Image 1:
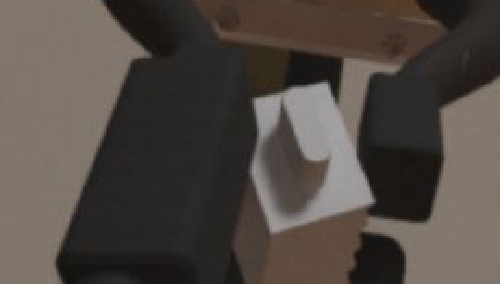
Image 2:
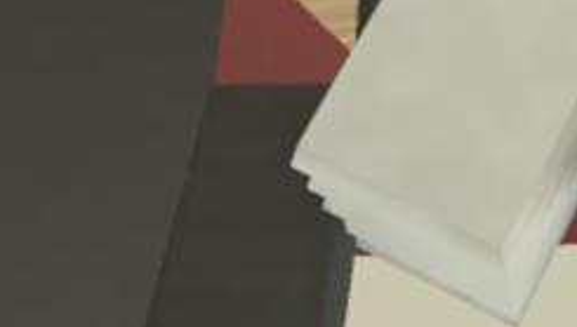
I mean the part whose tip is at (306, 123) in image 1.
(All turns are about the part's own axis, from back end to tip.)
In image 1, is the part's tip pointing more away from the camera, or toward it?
Toward
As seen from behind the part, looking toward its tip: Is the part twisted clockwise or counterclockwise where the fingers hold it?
Clockwise
